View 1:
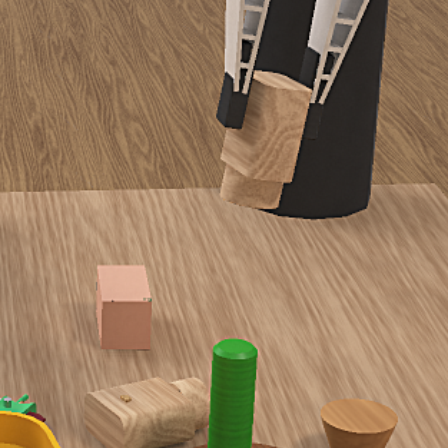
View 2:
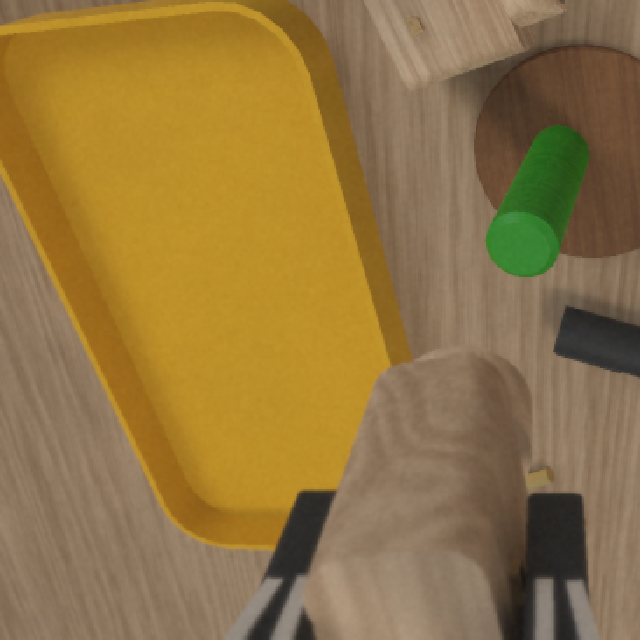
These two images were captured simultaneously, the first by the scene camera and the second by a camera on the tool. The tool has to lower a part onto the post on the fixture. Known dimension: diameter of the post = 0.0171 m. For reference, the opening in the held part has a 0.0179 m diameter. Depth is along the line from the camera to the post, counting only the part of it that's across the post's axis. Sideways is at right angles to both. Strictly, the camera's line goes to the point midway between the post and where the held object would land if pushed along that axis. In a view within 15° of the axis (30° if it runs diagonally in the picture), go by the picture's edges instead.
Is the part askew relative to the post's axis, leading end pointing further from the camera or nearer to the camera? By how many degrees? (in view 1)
7 degrees nearer
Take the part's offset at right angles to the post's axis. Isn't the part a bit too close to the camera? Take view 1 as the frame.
No
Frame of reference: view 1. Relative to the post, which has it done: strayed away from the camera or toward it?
away
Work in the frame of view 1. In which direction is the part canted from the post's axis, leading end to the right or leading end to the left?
left
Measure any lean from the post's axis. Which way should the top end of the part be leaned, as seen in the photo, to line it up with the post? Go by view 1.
Left
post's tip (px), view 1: [235, 345]
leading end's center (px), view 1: [248, 200]
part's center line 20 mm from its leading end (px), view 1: [259, 149]
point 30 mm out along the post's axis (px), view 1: [239, 274]
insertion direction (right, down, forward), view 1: [0.03, 0.92, 0.39]
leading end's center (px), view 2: [463, 404]
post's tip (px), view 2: [520, 249]
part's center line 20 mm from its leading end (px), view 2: [448, 493]
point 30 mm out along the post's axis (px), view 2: [488, 324]
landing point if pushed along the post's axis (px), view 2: [532, 232]
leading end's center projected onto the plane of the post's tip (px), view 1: [240, 340]
